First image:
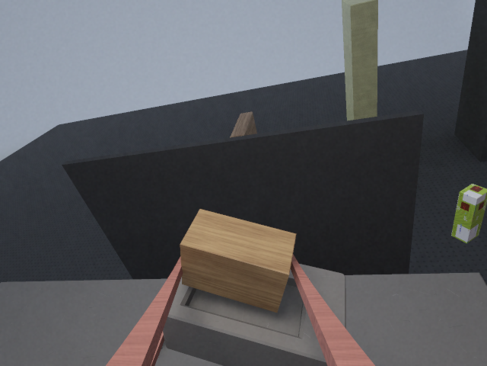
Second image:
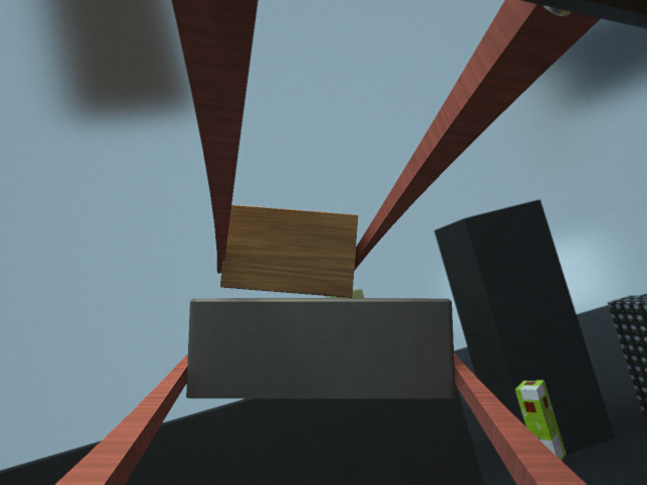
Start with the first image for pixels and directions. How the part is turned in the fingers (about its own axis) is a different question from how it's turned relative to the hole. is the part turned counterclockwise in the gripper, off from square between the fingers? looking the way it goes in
no

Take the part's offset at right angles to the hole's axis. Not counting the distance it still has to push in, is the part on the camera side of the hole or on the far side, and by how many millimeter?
On the far side, 5.3 mm.

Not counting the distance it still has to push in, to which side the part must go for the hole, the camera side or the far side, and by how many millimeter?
To the camera side, 5.3 mm.

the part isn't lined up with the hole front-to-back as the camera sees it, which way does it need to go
forward, toward the camera

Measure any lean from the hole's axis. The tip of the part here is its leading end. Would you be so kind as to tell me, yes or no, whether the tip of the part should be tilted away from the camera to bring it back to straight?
No

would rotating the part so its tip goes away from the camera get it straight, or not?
no

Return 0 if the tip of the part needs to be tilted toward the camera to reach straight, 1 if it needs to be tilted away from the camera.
0

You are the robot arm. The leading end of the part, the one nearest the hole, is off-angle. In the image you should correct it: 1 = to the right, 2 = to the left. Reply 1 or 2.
1

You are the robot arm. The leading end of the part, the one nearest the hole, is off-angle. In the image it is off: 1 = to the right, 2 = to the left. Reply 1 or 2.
2

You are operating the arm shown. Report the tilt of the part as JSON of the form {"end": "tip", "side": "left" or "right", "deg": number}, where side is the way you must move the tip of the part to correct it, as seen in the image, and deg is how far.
{"end": "tip", "side": "right", "deg": 4}

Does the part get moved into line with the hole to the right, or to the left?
right
